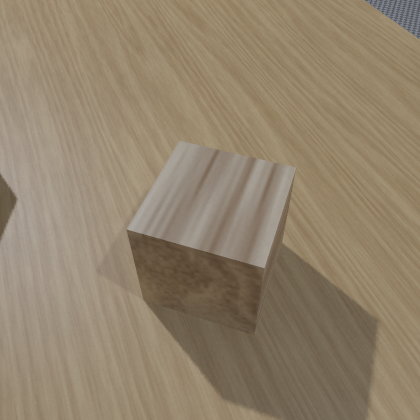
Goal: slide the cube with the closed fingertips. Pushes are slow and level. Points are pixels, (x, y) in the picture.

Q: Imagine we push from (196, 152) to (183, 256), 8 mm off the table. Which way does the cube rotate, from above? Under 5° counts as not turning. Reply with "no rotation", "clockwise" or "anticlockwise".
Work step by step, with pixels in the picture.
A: In the picture, it goes mostly down.
The center of mass is at (216, 236). Projected to the push's height, it's at (216, 260).
The push's line passes left of the center of mass.
Pushing down, left of the center of mass, turns it counterclockwise.
Answer: anticlockwise
